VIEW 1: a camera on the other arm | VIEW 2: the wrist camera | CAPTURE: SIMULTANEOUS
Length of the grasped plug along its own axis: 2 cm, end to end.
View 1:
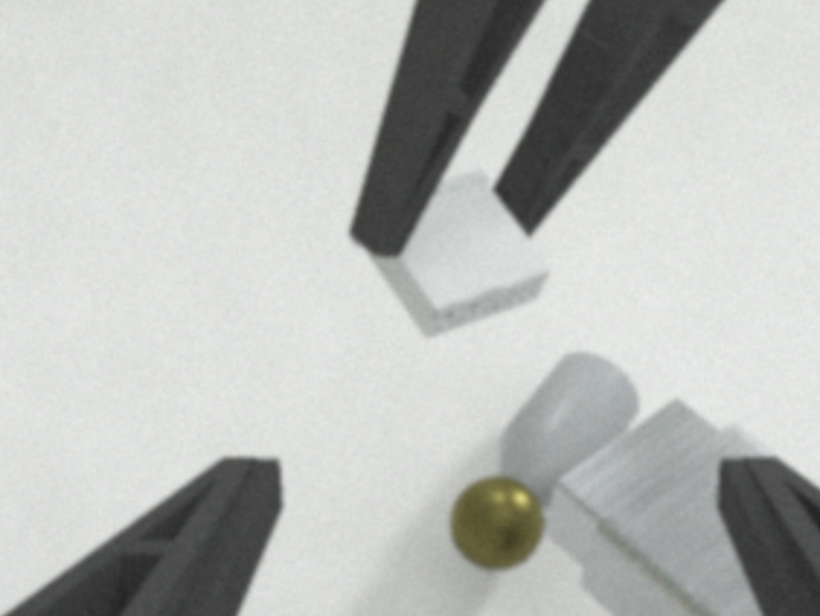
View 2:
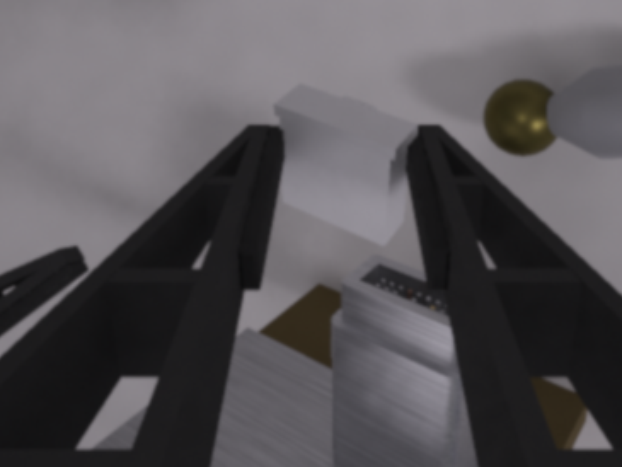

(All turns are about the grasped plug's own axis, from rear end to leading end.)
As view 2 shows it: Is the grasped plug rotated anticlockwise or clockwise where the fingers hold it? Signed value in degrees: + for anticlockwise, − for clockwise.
-31

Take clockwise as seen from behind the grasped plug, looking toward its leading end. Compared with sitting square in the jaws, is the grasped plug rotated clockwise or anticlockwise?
clockwise
